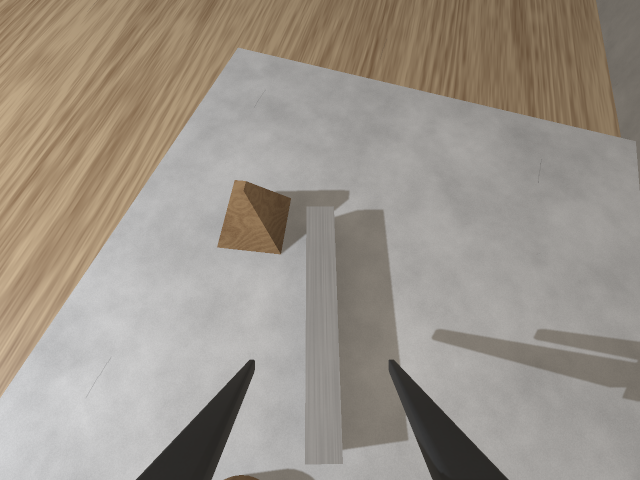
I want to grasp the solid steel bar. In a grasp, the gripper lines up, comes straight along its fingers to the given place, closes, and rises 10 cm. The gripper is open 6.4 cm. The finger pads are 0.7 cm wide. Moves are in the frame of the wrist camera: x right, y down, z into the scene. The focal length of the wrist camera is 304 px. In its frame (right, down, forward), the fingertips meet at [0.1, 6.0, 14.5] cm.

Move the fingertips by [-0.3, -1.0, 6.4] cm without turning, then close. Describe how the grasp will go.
It's held firmly, and lifts cleanly.
